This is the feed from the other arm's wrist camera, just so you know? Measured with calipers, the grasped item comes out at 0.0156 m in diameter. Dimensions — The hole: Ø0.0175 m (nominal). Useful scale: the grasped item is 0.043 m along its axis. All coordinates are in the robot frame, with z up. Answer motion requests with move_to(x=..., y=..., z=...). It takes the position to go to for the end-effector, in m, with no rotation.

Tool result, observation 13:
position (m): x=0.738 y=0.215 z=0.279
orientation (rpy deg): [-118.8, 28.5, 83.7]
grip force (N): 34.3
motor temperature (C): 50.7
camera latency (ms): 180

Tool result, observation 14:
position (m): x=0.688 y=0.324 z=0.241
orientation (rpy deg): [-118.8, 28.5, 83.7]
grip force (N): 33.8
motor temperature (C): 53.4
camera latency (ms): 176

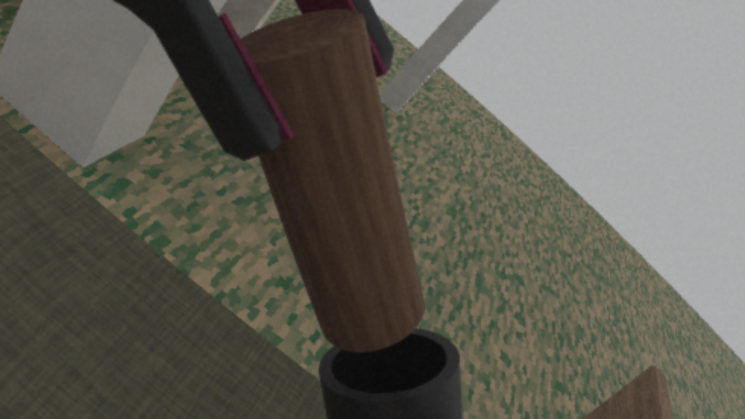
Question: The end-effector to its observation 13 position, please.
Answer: move_to(x=0.738, y=0.215, z=0.279)

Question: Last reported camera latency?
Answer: 176 ms
